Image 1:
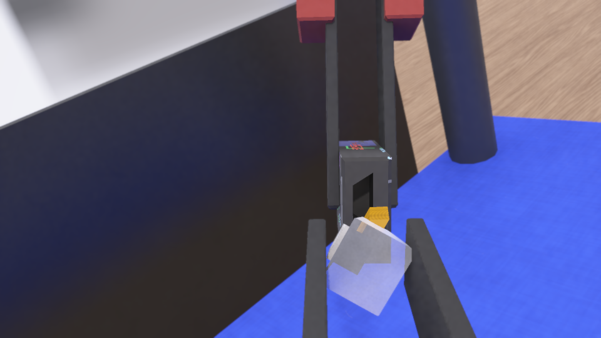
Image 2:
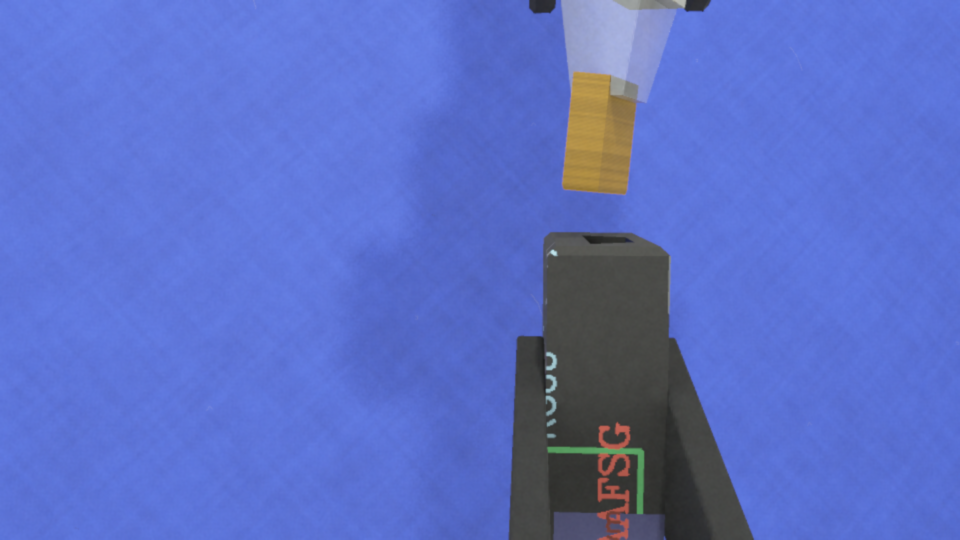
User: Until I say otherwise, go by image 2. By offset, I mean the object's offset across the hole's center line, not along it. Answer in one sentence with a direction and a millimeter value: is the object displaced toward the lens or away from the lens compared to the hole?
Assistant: It is displaced 5.7 mm away from the lens.
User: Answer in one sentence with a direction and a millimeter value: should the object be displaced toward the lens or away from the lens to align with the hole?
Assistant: It should be displaced 5.7 mm toward the lens.
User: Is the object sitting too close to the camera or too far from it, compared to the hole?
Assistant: Too far
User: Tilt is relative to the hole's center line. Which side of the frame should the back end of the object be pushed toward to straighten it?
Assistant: Left
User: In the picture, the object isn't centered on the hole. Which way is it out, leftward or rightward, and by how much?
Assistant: Leftward, 1.5 mm
